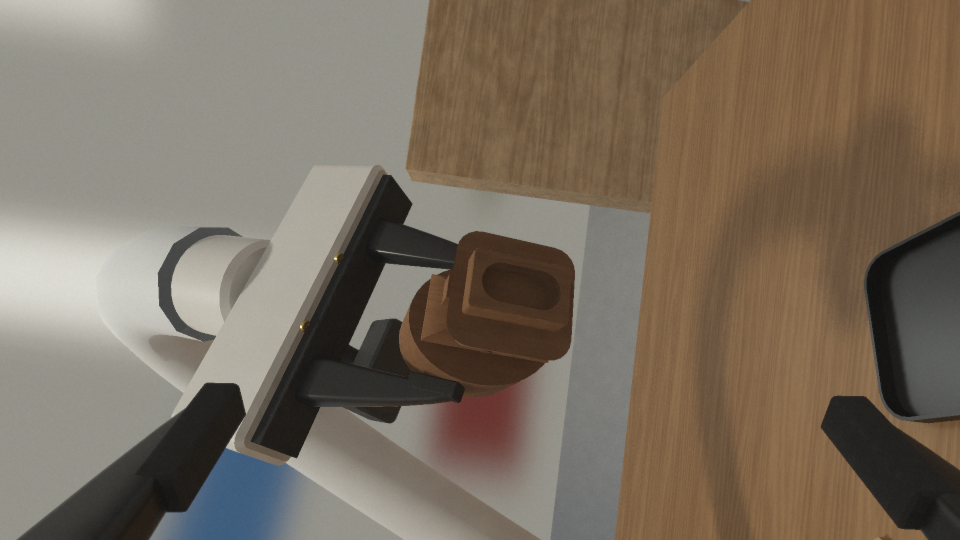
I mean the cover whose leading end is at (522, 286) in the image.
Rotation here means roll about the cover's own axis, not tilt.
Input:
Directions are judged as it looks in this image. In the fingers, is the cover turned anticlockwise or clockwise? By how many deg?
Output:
12 degrees anticlockwise
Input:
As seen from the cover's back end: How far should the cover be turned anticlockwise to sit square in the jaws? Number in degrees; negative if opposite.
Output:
12
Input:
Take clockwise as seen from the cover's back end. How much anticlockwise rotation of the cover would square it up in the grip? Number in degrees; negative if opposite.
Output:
12
